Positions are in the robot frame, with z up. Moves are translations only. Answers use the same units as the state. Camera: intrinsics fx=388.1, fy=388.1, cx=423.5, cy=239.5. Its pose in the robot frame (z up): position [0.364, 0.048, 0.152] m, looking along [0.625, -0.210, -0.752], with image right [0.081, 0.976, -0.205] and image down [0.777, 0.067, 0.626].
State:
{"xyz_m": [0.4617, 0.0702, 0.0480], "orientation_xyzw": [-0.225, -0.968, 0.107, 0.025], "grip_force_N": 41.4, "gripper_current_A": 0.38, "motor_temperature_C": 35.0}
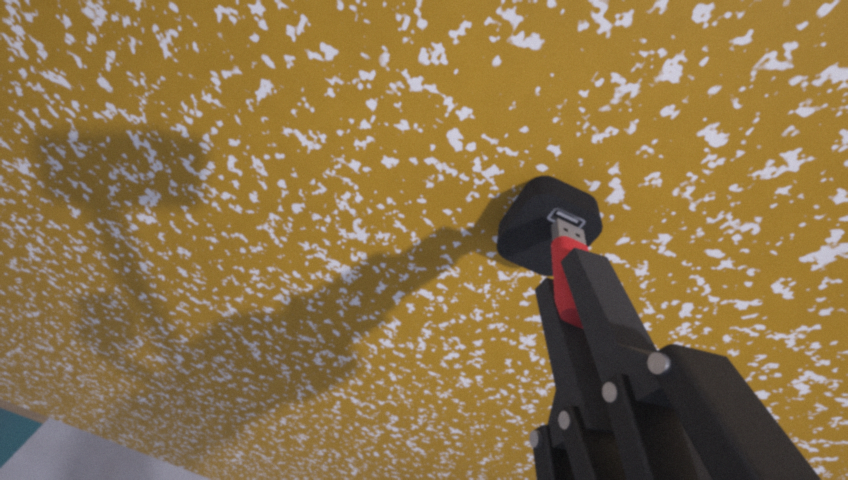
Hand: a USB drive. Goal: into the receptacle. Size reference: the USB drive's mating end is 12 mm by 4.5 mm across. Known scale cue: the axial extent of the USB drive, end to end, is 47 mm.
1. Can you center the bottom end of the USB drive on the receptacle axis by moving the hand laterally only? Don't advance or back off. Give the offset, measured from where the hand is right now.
[0.0000, 0.0000, 0.0000]
